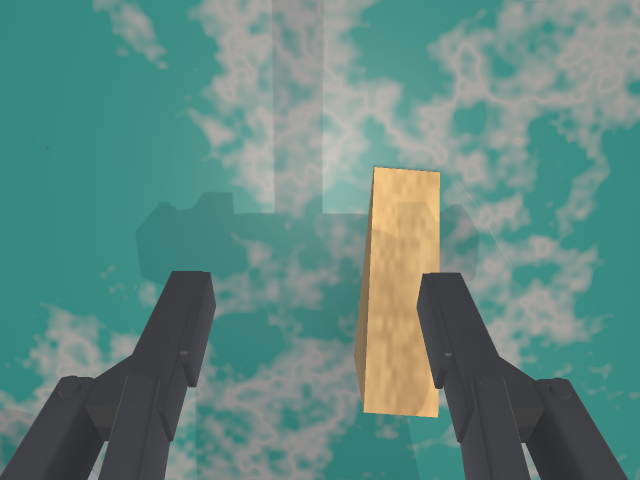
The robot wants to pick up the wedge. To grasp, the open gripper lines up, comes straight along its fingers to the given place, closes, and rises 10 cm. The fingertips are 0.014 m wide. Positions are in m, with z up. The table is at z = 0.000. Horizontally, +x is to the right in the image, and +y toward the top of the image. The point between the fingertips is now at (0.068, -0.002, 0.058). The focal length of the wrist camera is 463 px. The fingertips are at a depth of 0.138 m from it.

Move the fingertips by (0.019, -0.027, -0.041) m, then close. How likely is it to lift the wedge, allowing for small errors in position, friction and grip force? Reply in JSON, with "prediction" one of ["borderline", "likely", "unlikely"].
{"prediction": "likely"}

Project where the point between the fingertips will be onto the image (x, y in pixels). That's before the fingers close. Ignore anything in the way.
(363, 321)

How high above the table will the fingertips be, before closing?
0.018 m

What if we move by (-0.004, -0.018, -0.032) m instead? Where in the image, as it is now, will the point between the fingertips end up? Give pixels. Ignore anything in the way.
(305, 309)

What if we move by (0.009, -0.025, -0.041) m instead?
(339, 317)

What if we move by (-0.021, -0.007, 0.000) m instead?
(246, 313)
